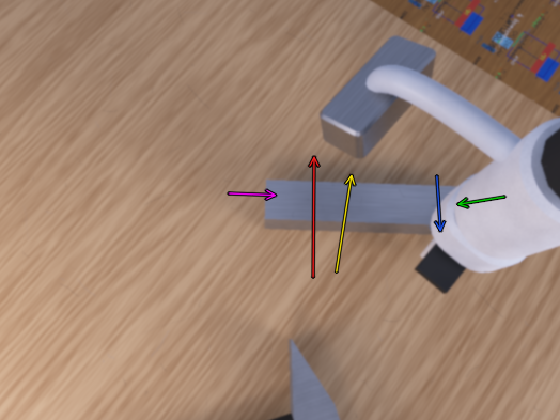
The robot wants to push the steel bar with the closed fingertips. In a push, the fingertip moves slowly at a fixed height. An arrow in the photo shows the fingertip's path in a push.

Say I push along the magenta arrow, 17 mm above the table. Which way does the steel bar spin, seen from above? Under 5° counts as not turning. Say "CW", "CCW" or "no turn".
no turn
